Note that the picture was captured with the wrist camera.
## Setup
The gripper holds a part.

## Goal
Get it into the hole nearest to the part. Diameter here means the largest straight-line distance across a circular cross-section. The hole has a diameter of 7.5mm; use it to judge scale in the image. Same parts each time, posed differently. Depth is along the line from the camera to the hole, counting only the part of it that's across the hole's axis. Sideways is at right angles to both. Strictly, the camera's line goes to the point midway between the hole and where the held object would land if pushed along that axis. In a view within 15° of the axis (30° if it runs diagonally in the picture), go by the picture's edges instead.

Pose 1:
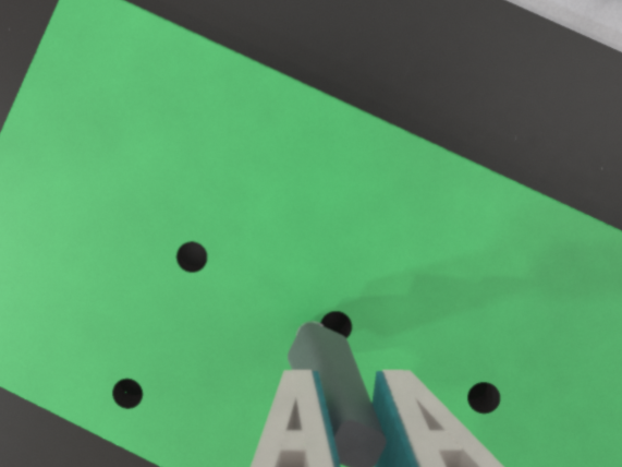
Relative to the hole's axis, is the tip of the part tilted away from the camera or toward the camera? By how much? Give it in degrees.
Toward, 4.5 deg
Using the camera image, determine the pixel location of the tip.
(311, 334)
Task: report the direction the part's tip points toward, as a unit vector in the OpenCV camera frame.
[0.00, -0.10, 1.00]
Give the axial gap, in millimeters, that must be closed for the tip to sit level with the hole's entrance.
3 mm

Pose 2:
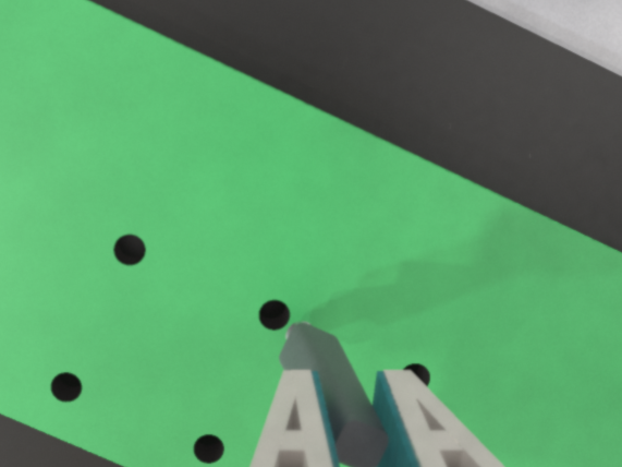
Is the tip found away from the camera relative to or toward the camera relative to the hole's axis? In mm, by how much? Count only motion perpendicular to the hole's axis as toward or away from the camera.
Away, 5 mm
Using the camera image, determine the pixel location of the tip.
(300, 335)
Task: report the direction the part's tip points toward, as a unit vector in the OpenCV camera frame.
[-0.07, -0.10, 0.99]
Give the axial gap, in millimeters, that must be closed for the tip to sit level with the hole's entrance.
4 mm

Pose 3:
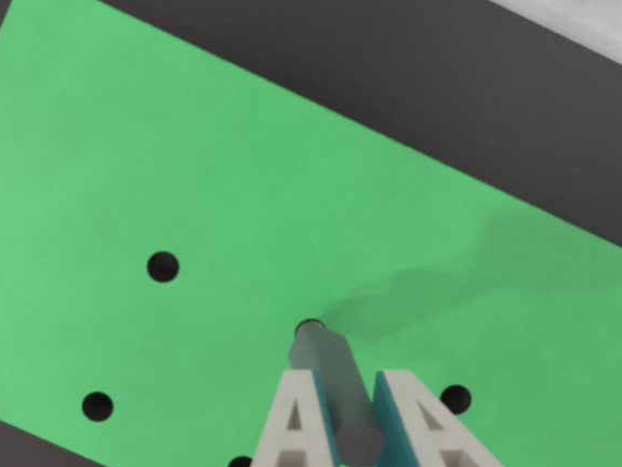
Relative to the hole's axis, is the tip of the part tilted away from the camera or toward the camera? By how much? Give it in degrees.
0.0 deg
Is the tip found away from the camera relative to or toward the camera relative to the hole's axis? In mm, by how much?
0 mm
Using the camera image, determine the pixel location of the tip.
(311, 334)
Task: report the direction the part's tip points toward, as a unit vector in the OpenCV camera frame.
[0.00, -0.10, 1.00]
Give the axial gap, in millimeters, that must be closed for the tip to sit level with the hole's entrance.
0 mm

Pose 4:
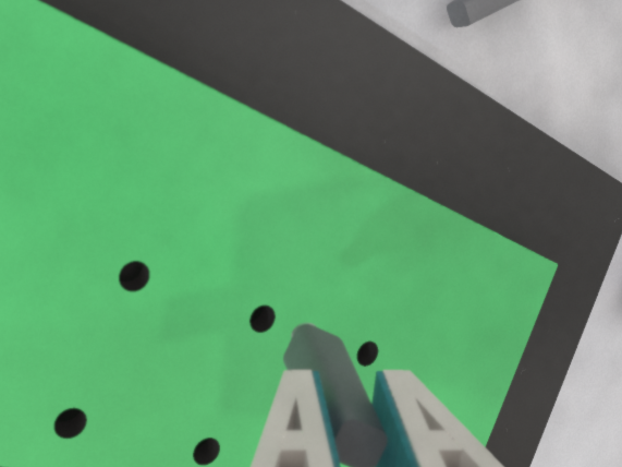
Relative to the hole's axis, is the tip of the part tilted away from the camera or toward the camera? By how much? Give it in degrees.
Away, 16.4 deg
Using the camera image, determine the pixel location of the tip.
(305, 336)
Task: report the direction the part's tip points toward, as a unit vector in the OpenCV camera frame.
[-0.04, -0.08, 1.00]
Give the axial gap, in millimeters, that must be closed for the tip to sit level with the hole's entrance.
19 mm

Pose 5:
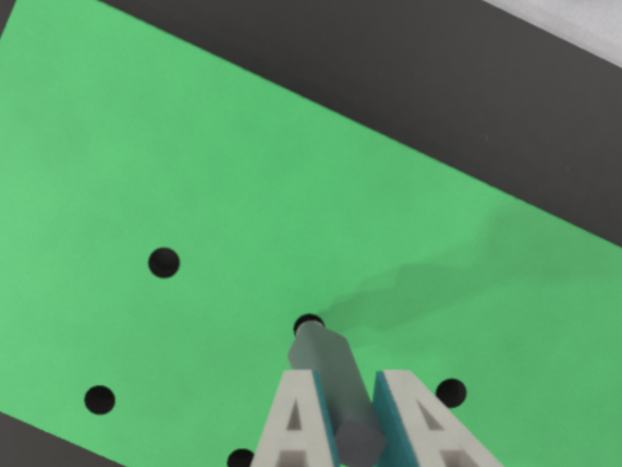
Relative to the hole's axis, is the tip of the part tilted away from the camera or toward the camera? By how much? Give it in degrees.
0.0 deg
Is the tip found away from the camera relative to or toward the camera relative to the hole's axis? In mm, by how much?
0 mm
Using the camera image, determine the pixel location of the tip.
(311, 334)
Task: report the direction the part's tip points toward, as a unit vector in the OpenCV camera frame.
[0.00, -0.10, 1.00]
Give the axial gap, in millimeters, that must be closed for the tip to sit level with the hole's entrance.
3 mm

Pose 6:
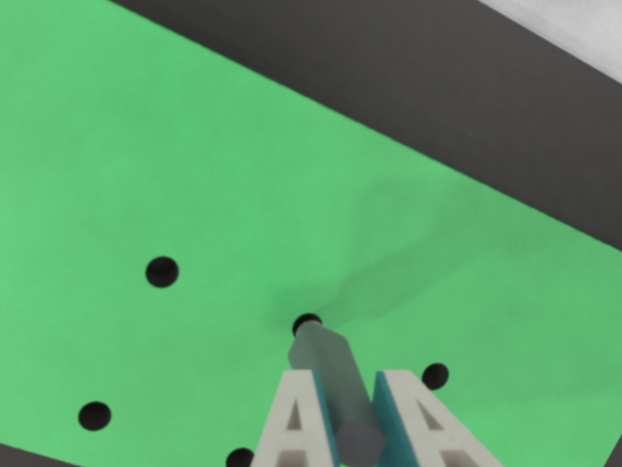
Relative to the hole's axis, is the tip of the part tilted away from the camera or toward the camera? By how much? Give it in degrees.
Away, 9.2 deg
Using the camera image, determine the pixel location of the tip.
(311, 334)
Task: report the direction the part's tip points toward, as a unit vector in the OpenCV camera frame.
[0.00, -0.10, 1.00]
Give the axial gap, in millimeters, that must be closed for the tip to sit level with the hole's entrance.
3 mm

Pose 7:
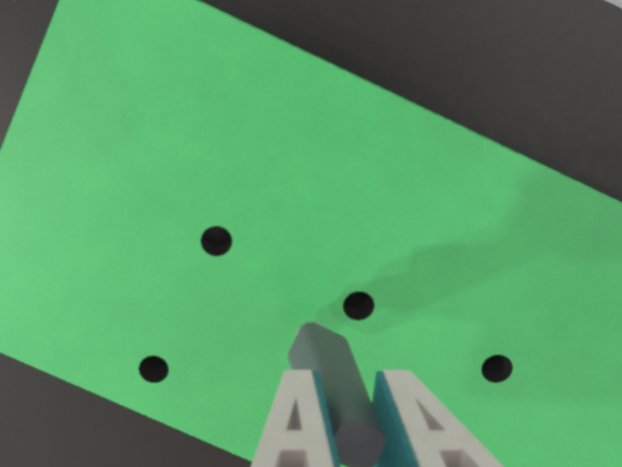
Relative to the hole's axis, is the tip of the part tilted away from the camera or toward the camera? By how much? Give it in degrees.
Away, 4.3 deg
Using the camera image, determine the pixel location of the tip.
(311, 334)
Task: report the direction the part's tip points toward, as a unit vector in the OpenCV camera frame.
[0.00, -0.10, 1.00]
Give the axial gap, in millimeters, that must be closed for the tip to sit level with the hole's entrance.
6 mm

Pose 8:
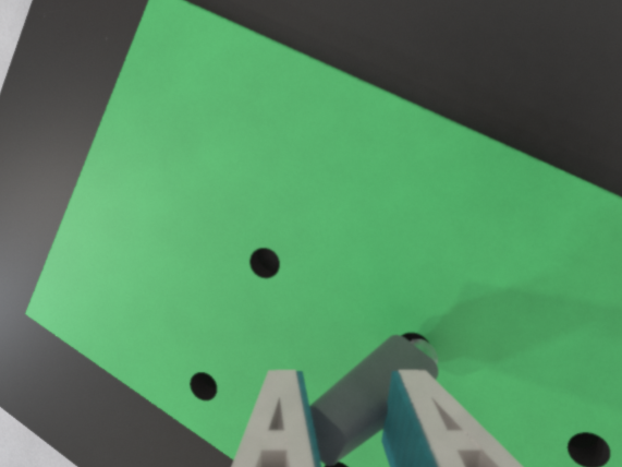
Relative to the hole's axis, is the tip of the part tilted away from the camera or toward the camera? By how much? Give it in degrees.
Away, 1.5 deg
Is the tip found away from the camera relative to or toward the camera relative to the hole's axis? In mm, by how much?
0 mm
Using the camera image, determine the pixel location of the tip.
(422, 355)
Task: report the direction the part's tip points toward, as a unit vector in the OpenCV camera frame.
[0.67, -0.04, 0.74]
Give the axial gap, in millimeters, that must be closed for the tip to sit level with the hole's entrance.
2 mm
